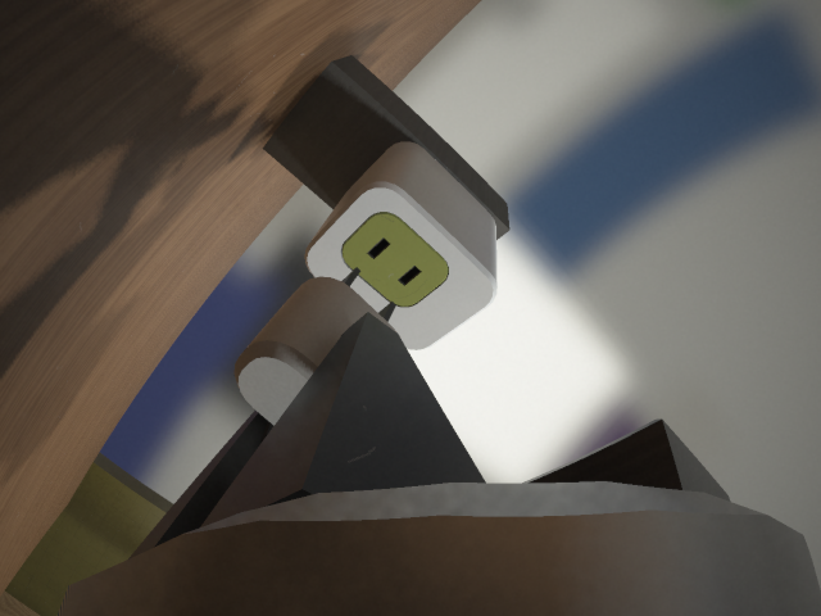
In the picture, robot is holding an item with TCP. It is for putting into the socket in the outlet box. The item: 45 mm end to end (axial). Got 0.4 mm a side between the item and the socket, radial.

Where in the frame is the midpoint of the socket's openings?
(394, 262)
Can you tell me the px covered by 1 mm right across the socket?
3.3
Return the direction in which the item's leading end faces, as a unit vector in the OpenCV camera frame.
[0.22, -0.51, 0.83]
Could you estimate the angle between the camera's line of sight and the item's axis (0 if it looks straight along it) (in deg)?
34
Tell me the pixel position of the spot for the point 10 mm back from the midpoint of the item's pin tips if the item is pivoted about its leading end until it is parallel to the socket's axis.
(360, 315)
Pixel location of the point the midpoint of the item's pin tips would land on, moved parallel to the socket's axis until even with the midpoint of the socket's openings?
(385, 252)
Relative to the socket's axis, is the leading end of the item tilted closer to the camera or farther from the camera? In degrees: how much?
3 deg farther
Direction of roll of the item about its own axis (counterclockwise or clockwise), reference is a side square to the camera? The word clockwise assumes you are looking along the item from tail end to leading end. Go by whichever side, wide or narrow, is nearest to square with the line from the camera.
clockwise
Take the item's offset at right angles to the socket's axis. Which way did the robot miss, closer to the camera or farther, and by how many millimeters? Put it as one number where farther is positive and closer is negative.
-2.0 mm
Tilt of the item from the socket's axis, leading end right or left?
right
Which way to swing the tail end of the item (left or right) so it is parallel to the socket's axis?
right
